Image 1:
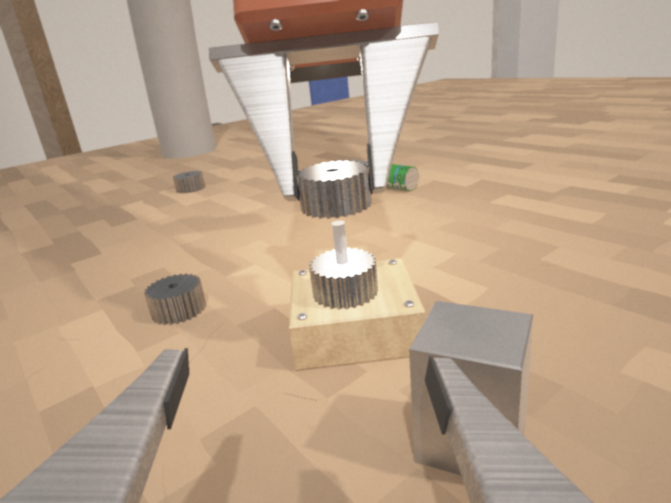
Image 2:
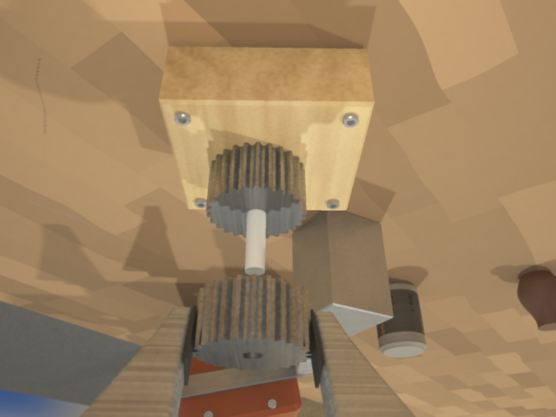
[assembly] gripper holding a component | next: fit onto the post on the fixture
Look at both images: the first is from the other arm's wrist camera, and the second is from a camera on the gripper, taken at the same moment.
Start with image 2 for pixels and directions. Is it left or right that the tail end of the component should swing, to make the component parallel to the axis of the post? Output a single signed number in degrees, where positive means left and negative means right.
0
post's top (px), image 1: (338, 223)
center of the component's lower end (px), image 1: (336, 206)
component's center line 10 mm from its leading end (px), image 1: (333, 182)
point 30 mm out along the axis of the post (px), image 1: (330, 151)
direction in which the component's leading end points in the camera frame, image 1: [0.11, 0.91, 0.41]
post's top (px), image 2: (254, 271)
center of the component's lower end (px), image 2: (254, 297)
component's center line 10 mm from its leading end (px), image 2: (252, 335)
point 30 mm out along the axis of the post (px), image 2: (251, 387)
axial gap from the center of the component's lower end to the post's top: 7.4 mm
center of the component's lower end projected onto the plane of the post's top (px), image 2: (254, 271)
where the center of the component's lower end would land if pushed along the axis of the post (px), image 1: (338, 223)
